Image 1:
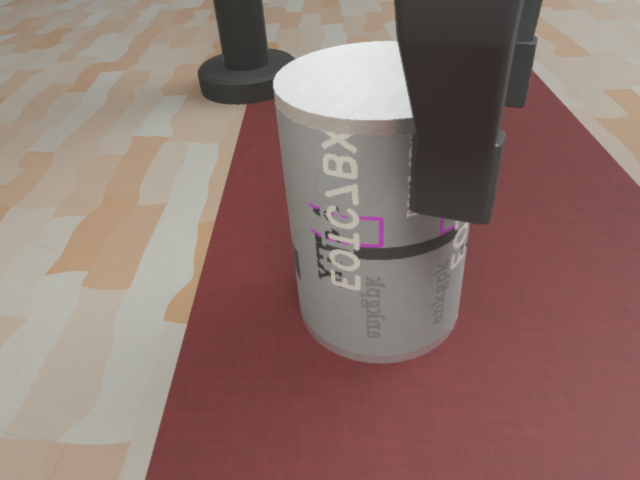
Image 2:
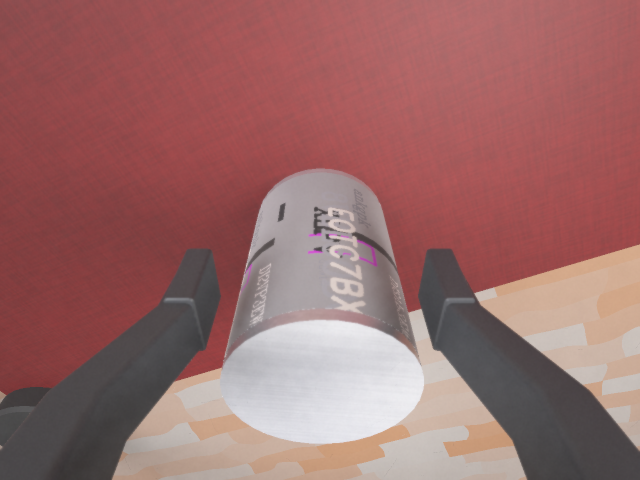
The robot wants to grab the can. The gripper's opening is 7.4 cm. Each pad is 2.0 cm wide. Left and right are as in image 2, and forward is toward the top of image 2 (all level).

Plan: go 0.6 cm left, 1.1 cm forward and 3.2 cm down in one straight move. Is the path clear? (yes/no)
yes
